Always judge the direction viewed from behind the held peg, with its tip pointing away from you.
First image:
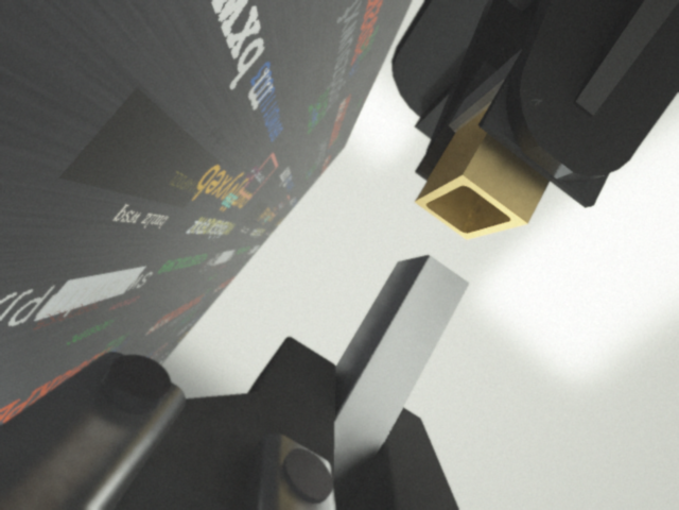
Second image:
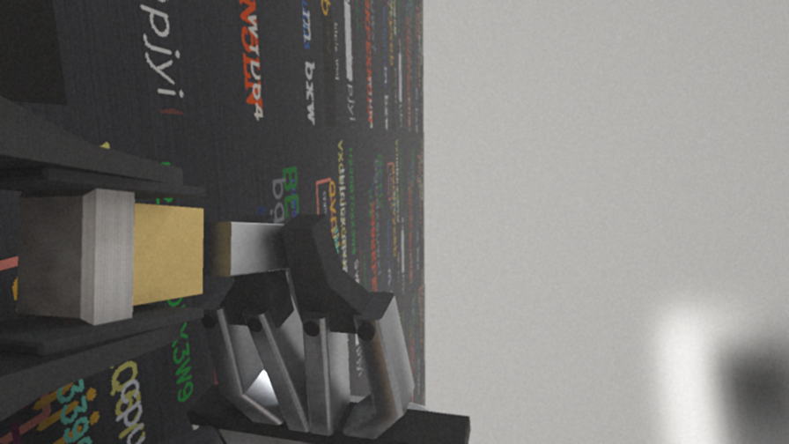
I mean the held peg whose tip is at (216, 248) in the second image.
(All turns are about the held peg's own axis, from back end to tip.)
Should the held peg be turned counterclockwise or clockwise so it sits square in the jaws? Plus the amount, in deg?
0°
